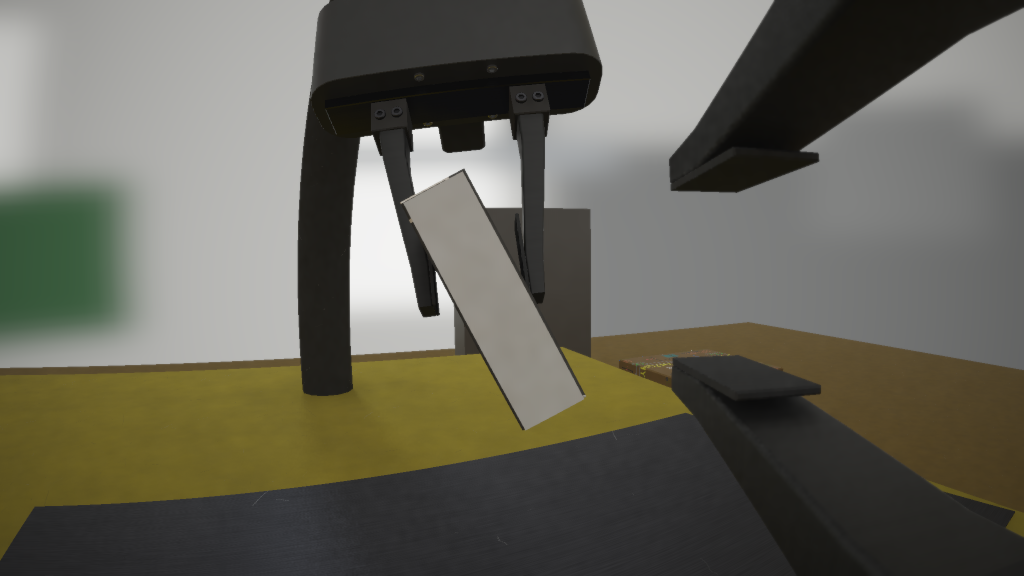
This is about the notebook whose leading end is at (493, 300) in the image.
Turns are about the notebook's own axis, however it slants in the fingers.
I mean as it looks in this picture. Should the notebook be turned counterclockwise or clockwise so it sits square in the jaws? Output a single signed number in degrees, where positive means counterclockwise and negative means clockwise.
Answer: -21
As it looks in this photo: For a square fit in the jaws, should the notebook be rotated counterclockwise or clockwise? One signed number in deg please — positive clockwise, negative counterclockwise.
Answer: 21
